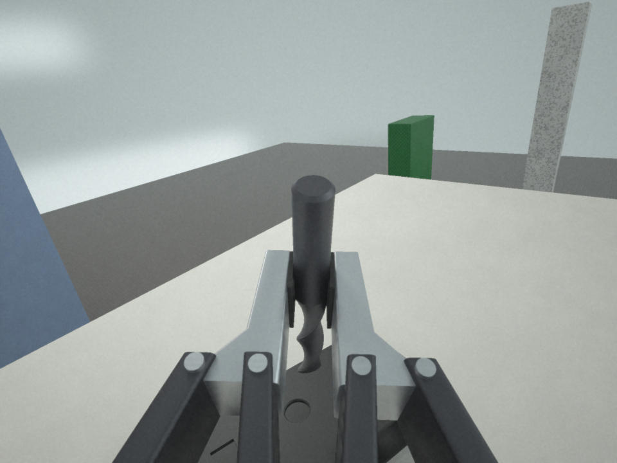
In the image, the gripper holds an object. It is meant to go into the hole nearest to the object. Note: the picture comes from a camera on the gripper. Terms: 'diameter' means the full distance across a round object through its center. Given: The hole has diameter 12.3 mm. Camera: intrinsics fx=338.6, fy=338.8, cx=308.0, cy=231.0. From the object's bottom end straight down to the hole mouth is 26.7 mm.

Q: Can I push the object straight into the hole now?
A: No. Tilt the object's top 3° to the left and 20° away from the viewer, pivoting on its lower end. Move the object 9 mm to the left. Then guide it straight in.
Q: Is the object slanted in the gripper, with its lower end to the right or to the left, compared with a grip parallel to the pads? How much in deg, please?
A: 0°
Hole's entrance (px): (297, 410)
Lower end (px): (309, 367)
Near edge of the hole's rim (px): (298, 421)
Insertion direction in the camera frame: [0.10, 0.90, 0.41]
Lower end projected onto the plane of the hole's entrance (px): (314, 407)
